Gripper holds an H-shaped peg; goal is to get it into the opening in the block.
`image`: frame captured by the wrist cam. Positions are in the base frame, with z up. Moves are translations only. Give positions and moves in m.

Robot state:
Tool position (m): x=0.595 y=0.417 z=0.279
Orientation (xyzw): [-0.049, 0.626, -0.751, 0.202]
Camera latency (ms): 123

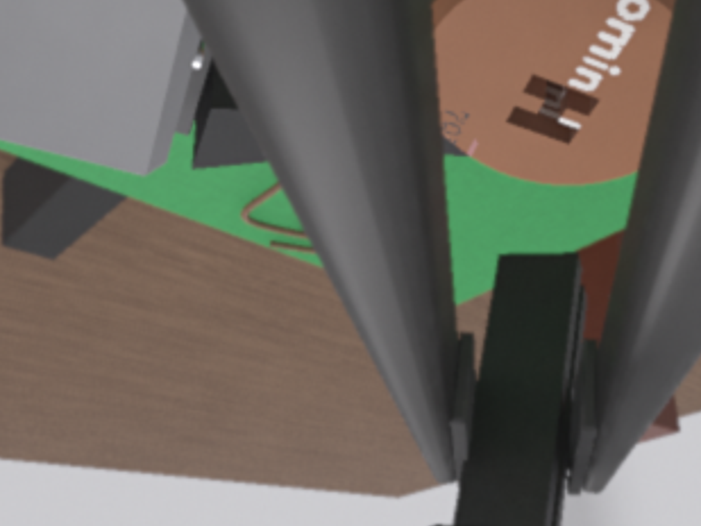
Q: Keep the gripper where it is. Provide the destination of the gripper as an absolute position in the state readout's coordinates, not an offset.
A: x=0.595 y=0.417 z=0.279

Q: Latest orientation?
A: [-0.049, 0.626, -0.751, 0.202]
